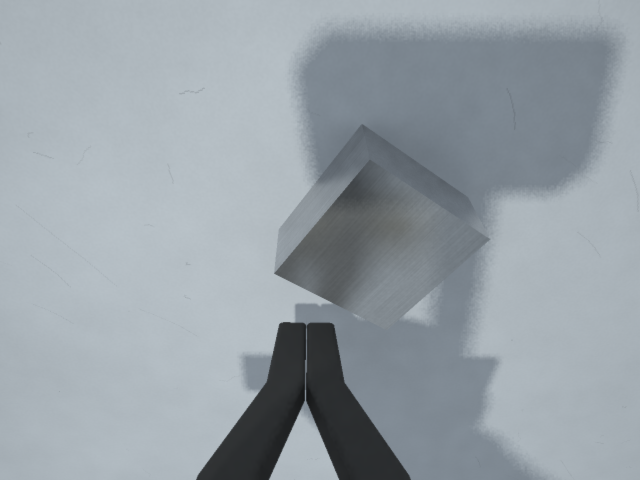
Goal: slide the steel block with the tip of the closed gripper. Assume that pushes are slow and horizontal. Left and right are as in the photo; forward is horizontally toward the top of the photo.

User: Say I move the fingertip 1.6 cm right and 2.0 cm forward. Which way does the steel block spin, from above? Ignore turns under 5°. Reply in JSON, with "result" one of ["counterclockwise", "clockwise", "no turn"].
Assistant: {"result": "counterclockwise"}
